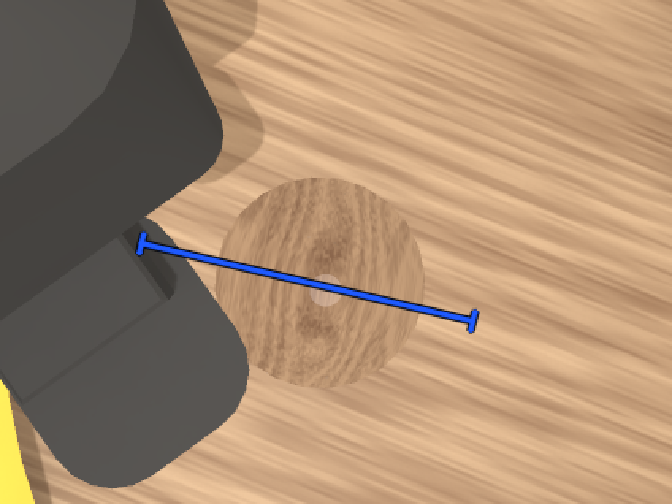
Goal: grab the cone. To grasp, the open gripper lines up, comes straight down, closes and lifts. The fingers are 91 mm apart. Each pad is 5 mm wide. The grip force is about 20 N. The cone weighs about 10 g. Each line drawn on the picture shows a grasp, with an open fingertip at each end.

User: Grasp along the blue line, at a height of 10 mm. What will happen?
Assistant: It slips out of the fingers as they lift.
